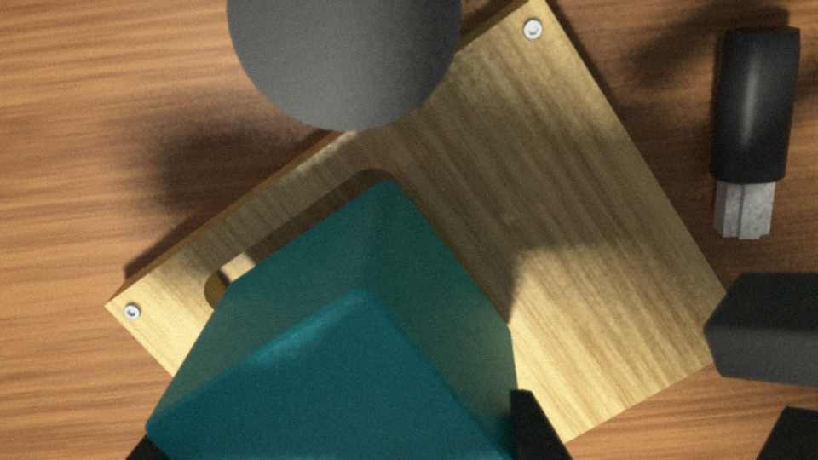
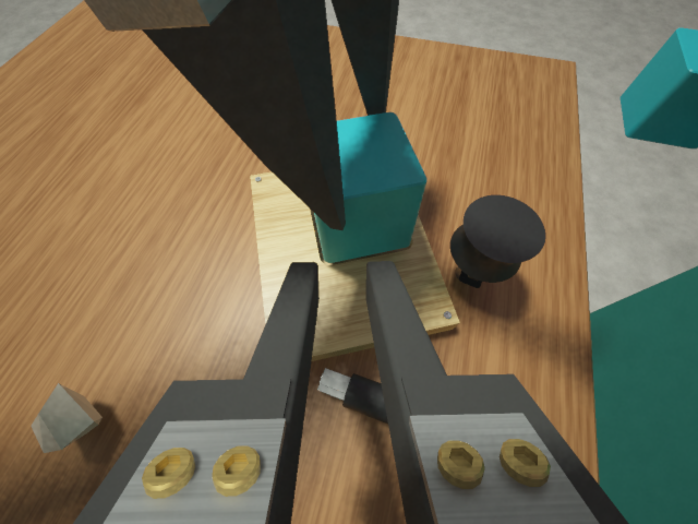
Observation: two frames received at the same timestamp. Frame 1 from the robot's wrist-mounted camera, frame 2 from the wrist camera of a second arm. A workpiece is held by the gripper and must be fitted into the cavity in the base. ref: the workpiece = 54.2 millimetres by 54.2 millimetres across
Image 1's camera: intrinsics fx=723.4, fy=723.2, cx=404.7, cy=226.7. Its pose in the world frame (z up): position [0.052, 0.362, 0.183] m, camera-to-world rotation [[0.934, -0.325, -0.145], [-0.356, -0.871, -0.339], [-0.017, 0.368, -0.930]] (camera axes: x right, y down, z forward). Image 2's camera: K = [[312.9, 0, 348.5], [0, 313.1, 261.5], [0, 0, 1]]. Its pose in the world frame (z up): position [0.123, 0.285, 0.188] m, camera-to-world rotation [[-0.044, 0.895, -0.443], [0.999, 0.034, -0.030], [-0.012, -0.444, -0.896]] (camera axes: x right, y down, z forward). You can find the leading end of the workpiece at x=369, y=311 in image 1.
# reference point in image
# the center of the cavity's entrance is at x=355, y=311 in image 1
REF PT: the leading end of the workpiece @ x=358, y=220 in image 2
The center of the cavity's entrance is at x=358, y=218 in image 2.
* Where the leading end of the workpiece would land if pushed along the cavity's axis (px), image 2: x=358, y=223
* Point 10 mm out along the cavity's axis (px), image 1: x=352, y=330
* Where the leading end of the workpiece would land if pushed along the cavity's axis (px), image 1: x=370, y=305
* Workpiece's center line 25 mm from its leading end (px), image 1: x=357, y=368
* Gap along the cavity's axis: 3.3 mm

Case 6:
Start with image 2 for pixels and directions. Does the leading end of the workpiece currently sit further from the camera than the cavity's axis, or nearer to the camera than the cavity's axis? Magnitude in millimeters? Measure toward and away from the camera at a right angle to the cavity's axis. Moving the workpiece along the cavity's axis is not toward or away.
4.4 mm nearer

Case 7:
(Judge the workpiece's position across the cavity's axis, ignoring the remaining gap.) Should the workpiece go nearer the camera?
No
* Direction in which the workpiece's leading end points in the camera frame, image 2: [0.03, 0.49, 0.87]

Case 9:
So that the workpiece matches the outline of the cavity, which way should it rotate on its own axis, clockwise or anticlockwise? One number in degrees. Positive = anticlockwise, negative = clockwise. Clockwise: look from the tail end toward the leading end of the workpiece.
0

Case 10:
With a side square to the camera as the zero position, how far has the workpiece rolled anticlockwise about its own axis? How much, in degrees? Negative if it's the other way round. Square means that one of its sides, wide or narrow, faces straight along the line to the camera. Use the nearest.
14

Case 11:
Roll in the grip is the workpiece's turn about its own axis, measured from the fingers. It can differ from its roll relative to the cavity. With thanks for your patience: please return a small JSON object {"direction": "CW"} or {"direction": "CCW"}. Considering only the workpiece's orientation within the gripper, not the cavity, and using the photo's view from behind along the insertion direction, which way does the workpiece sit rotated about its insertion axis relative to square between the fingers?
{"direction": "CCW"}
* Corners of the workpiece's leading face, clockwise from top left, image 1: x=227, y=288, x=390, y=177, x=512, y=335, x=351, y=426
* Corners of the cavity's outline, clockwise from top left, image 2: x=306, y=191, x=389, y=176, x=415, y=248, x=321, y=267

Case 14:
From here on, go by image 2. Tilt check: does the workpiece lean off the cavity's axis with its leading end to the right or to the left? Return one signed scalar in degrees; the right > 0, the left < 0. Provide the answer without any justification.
1
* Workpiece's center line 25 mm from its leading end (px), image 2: x=358, y=194

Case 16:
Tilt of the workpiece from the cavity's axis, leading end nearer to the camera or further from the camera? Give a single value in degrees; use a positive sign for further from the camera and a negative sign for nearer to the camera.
-3

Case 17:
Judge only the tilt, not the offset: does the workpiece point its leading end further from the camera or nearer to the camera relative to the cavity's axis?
Nearer
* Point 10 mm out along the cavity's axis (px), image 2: x=358, y=209
